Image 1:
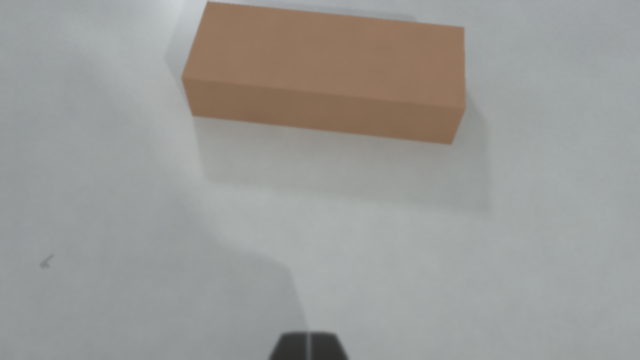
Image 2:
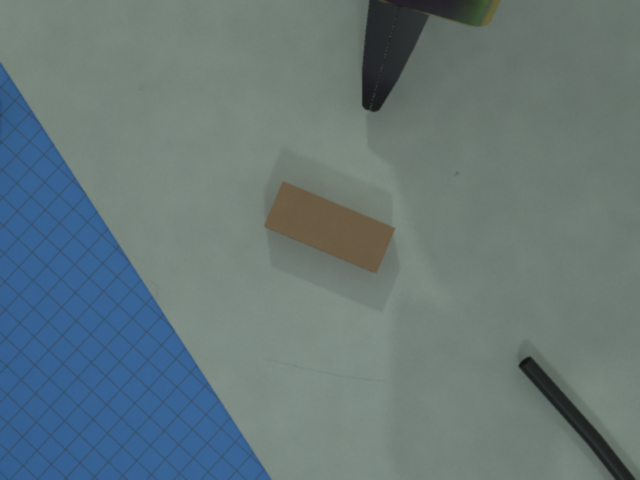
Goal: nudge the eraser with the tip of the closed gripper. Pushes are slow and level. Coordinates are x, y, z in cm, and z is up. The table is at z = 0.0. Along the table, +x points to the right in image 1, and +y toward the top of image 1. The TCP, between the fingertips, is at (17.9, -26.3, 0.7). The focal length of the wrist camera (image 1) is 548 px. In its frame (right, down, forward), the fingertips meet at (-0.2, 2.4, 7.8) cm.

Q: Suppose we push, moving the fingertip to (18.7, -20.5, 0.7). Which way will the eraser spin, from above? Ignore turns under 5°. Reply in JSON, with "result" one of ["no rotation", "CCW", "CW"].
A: {"result": "CCW"}
